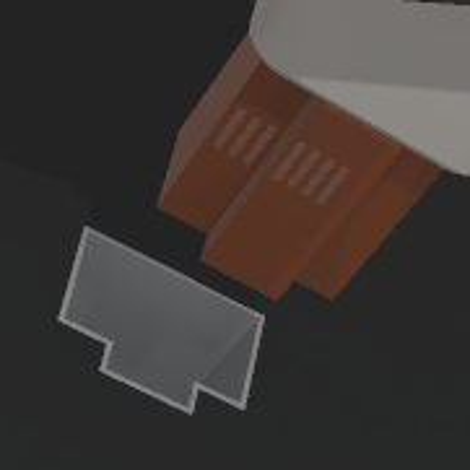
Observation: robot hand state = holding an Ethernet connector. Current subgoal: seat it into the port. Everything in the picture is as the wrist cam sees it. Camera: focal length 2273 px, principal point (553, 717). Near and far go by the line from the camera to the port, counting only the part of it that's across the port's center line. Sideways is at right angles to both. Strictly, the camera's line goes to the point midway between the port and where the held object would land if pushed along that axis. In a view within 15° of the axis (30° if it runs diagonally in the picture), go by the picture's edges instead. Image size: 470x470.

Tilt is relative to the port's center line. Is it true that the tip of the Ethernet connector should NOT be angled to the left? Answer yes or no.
no

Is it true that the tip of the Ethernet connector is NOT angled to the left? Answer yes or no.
yes

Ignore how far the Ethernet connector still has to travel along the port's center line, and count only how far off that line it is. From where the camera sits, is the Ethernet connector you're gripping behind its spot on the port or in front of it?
In front

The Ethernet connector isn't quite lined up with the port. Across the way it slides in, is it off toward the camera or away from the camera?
toward

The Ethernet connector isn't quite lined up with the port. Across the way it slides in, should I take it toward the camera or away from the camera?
away

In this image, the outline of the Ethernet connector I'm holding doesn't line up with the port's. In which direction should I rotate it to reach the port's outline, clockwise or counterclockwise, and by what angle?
Counterclockwise, 2.1°.
